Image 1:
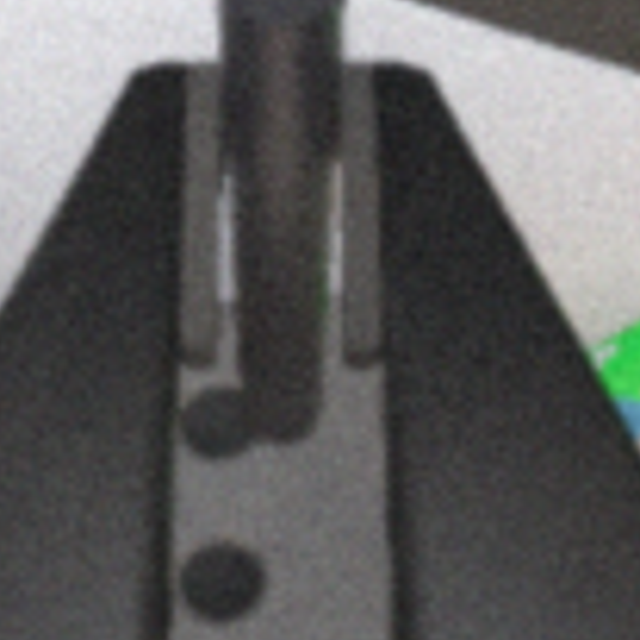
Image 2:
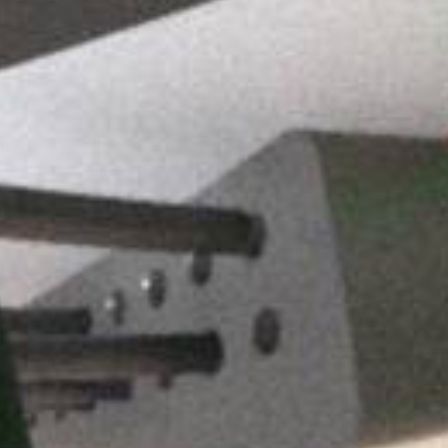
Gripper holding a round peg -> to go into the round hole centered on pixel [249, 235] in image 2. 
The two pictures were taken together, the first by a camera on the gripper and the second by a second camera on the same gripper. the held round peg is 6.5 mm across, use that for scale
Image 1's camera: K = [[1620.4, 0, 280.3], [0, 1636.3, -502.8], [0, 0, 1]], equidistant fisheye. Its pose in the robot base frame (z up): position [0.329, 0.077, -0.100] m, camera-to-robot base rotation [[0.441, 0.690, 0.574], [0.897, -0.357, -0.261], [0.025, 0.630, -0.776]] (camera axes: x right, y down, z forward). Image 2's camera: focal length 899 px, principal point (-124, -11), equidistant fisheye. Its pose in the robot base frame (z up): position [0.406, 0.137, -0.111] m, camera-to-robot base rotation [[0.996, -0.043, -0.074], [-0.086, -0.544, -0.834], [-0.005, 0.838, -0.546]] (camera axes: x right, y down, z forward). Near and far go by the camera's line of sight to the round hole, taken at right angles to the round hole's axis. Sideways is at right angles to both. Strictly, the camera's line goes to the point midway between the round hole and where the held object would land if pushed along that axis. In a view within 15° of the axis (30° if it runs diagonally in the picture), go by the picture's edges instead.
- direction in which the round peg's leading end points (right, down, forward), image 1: [0.00, 0.77, 0.63]
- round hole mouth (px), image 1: (218, 419)
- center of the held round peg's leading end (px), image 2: (237, 232)
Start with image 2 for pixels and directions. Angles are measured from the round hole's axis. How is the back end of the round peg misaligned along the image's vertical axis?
Tilted up
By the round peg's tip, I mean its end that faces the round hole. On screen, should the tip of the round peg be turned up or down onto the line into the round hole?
up
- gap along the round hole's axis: 6.9 mm
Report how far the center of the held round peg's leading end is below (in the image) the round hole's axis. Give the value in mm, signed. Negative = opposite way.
-0.4
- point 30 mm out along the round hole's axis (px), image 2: (66, 231)
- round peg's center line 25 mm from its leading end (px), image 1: (280, 291)
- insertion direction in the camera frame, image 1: [0.14, 0.77, 0.63]
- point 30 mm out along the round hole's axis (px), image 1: (143, 285)
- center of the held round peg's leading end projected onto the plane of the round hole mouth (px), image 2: (276, 232)
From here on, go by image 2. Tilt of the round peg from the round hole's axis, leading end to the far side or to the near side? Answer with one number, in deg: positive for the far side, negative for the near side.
8
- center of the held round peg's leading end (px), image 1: (280, 408)
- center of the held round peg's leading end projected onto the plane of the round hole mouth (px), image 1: (292, 433)
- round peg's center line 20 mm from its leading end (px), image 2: (120, 223)
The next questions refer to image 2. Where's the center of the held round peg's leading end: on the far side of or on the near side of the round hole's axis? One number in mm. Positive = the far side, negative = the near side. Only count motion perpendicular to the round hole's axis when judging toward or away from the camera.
-6.5
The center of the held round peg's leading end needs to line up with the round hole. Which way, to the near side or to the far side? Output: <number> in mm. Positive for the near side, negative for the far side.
-6.5
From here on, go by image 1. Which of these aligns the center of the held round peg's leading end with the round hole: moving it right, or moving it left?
left
